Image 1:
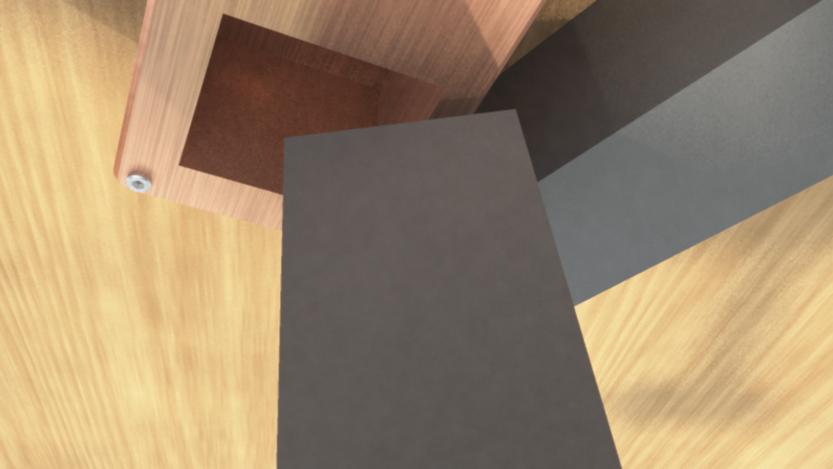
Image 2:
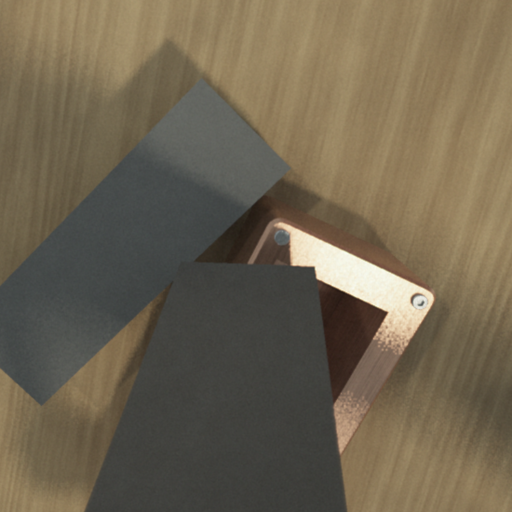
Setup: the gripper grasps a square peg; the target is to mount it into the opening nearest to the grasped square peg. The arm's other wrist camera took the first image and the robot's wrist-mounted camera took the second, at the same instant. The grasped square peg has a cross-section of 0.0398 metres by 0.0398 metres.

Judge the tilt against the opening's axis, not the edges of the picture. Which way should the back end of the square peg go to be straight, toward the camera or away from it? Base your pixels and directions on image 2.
Toward the camera, by 4°.
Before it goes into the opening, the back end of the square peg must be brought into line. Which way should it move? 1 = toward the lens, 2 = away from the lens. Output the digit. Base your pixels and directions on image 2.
1
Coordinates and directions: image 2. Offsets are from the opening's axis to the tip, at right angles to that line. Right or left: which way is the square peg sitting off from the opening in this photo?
left
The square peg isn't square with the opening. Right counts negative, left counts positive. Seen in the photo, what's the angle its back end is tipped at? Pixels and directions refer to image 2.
9°
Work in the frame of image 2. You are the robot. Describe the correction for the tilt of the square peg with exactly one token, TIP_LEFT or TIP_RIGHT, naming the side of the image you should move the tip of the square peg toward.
TIP_LEFT
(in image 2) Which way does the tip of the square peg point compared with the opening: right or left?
Right
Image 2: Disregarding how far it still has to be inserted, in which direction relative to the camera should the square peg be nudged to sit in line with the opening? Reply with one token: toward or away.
away
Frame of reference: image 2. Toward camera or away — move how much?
15 mm away from the camera.
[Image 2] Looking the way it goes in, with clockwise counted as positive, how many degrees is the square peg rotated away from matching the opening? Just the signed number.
-27
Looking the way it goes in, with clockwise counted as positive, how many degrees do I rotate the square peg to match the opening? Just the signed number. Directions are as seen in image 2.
+27
